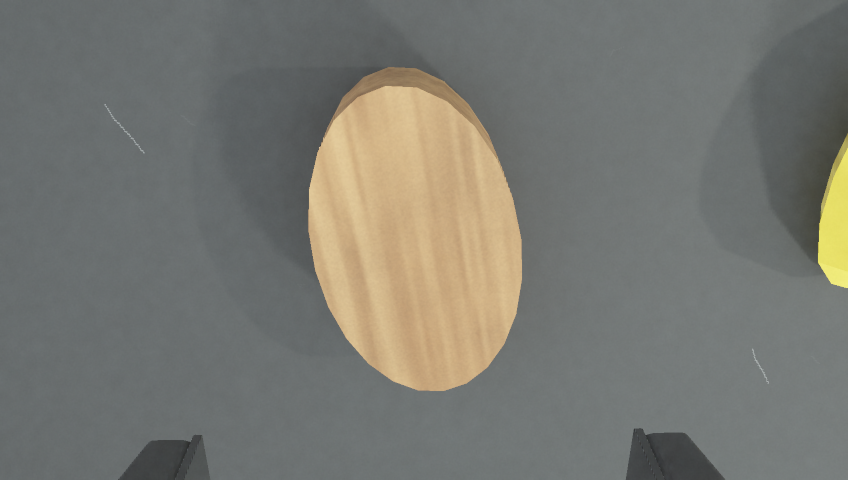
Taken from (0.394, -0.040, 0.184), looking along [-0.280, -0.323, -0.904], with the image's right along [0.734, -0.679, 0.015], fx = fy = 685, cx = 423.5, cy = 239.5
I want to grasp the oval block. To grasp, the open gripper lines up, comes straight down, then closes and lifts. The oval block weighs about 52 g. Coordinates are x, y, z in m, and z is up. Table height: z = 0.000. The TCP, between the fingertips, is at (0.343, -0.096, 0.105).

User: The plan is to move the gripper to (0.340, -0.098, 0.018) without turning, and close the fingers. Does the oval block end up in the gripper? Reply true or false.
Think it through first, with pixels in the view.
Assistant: Open fingertips: (295, 242) and (531, 239)
Their height above the table: 0.018 m
Way in: clear.
The fingers overlap it by 0.004 m from their tips.
Width at the pads: 0.055 m
Once gripped, the pads press on it head-on.
Weight: about 52 g
Center of mass: (417, 236), 0.002 m horizontally from the middle of where it's gripped
The pads can hold that.
Answer: true
